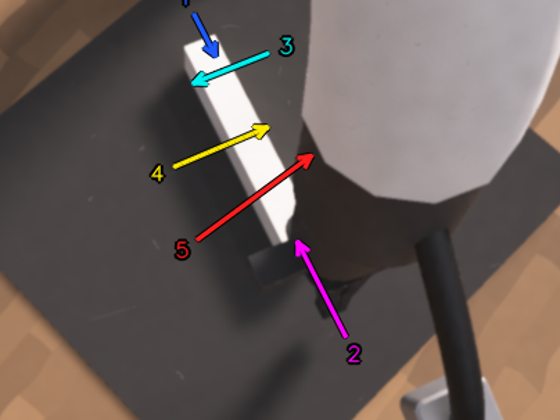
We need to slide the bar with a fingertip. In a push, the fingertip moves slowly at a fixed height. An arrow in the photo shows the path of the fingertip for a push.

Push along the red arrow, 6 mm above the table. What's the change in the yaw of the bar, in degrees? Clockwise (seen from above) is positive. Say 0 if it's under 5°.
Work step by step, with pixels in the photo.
The push goes from [197, 239] to [311, 155].
In the photo, it goes mostly right.
The center of mass is at [249, 150]. Projected to the push's height, it's at [249, 155].
The push's line passes below the center of mass.
Pushing right, below the center of mass, turns it counterclockwise.
Answer: -39
